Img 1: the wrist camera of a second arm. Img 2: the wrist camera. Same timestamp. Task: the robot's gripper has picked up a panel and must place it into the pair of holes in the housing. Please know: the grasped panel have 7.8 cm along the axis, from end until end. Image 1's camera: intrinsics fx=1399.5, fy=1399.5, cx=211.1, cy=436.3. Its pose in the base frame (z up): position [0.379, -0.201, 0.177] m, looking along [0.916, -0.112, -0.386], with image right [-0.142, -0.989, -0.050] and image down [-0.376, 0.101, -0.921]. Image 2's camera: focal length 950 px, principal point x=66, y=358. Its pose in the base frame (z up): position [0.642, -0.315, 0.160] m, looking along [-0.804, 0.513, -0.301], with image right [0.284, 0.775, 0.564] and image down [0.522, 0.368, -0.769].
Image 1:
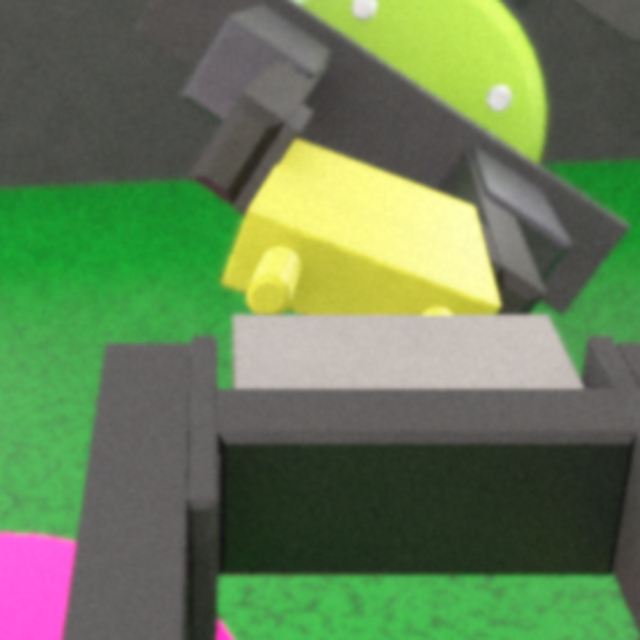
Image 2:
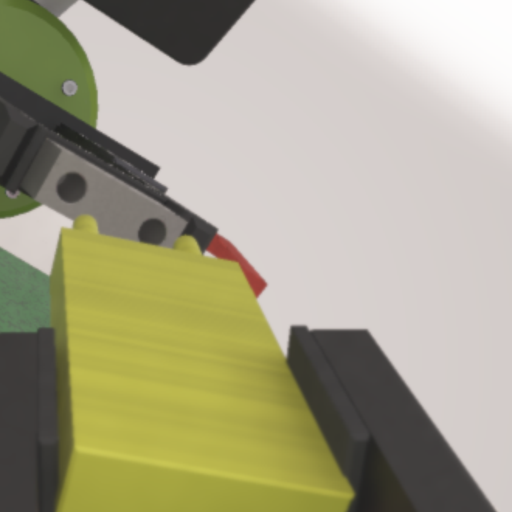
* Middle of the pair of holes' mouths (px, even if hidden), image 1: x=387, y=366
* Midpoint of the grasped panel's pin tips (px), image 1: x=354, y=331
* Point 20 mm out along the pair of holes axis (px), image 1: x=365, y=277
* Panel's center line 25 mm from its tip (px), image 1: x=361, y=275
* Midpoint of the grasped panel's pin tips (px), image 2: x=134, y=235
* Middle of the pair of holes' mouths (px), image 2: x=112, y=211
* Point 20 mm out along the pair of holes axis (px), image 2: x=147, y=239
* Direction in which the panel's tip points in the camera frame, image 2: [-0.02, -0.46, 0.89]
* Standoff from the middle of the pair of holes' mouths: 9.8 mm
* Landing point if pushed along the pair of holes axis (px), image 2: x=118, y=222
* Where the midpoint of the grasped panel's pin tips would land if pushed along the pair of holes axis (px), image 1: x=363, y=377

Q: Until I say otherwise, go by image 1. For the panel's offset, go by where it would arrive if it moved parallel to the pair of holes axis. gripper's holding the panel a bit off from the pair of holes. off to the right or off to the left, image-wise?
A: to the left

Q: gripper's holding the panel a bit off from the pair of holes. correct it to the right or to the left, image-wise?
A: to the right

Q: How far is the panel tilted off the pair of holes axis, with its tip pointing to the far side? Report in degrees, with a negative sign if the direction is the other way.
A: -12

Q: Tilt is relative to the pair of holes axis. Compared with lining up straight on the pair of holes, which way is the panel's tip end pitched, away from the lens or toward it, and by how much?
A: Toward the lens, 12°

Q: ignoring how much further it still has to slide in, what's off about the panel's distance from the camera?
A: it's too far

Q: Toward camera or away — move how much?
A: 0.6 mm toward the camera.

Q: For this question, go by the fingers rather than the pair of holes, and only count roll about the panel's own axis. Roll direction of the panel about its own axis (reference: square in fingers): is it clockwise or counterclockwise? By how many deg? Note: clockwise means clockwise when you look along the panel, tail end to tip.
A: Clockwise, 13°

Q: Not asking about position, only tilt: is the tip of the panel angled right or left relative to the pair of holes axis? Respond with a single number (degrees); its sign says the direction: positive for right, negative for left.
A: -5

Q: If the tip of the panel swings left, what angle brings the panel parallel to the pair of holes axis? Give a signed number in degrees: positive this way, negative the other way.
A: -5

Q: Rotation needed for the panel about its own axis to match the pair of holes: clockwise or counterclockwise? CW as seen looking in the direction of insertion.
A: Clockwise

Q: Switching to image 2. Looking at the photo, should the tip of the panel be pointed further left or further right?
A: It should be pointed further left.

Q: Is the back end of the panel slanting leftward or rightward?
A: It slants leftward.
